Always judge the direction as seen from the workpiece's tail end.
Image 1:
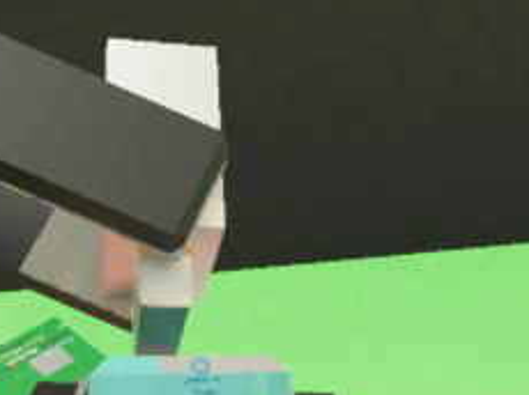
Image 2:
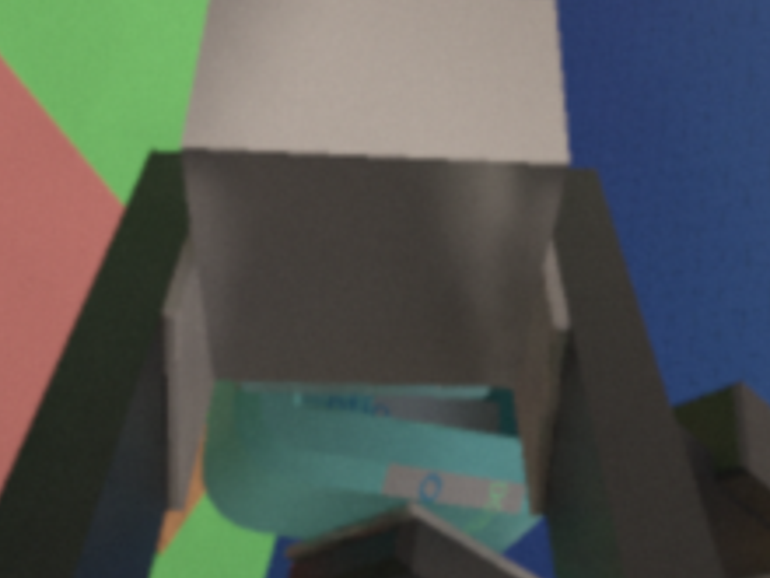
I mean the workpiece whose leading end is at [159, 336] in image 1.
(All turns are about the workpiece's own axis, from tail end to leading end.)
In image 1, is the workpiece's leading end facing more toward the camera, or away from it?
toward
